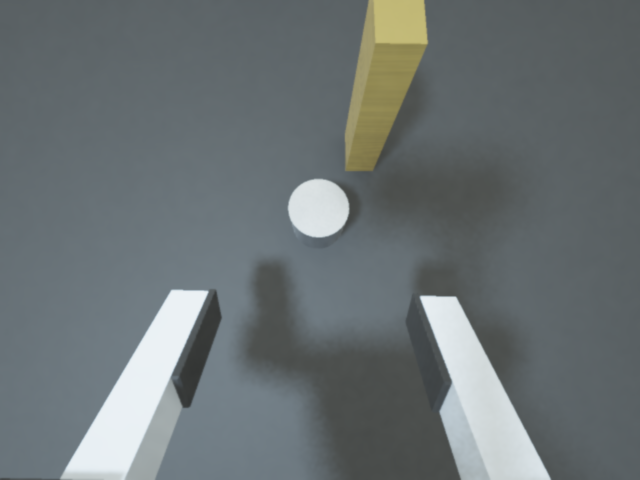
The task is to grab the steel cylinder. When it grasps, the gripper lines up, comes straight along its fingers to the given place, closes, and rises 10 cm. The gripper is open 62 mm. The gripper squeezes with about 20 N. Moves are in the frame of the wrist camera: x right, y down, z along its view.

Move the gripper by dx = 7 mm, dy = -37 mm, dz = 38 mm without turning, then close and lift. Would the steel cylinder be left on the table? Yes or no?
No

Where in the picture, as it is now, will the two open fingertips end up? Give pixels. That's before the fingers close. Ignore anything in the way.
(262, 204) and (399, 208)

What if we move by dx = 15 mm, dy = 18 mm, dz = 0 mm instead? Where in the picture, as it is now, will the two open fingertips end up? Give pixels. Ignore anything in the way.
(265, 357) and (454, 361)

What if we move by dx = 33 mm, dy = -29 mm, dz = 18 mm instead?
(319, 219) and (479, 223)
